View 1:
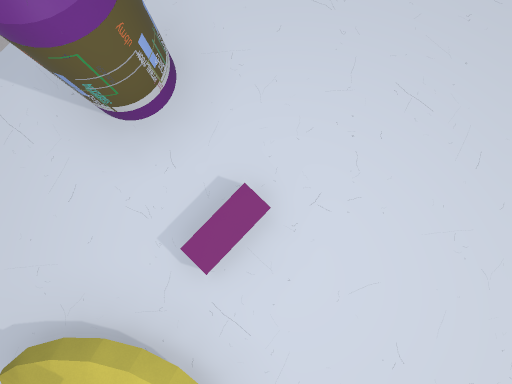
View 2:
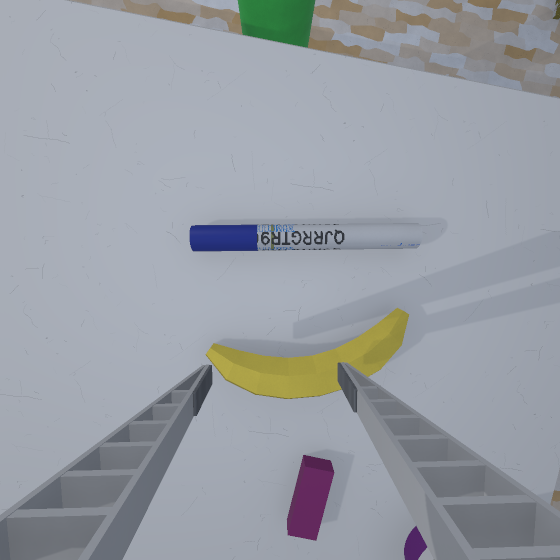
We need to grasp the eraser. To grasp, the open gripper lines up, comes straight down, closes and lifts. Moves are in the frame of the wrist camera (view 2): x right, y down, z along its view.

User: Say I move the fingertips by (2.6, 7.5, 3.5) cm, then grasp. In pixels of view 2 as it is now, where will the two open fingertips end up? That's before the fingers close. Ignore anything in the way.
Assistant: (264, 467) and (365, 464)

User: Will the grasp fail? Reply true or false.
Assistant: false
